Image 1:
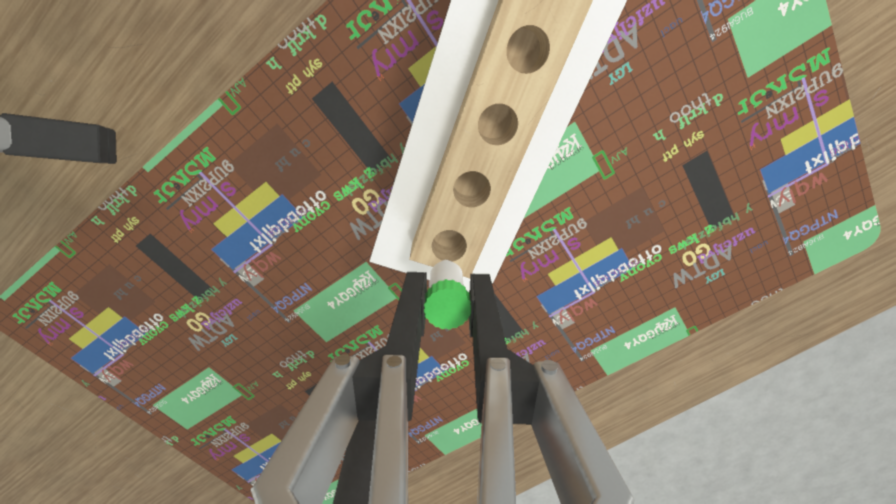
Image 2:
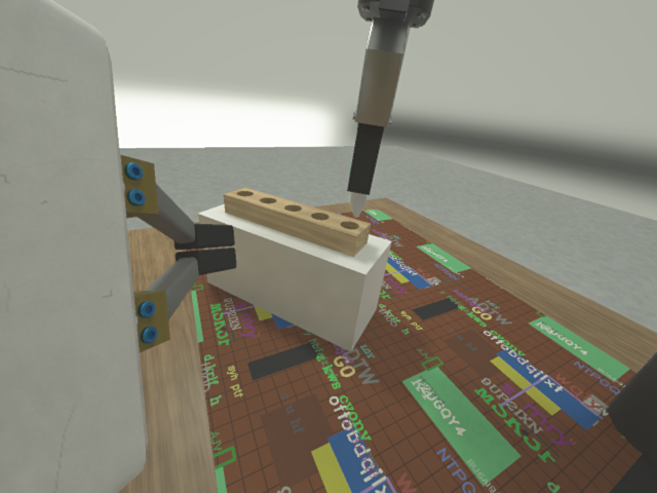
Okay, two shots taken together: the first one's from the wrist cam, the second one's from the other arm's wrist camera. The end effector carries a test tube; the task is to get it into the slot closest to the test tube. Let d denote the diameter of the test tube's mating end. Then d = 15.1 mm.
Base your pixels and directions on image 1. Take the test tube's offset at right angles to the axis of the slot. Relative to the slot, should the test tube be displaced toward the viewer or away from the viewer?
Toward the viewer
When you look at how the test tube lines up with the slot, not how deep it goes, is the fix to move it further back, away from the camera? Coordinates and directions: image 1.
No
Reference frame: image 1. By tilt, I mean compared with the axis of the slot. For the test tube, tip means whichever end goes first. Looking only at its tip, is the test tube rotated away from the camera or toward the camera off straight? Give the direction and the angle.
Away from the camera, 2°
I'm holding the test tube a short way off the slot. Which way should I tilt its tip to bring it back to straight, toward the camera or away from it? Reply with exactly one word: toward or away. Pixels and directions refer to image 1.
toward
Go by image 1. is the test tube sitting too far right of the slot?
no
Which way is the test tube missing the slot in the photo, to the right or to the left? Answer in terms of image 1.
It's missing it to the left.
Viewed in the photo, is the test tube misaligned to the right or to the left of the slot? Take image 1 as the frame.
Left
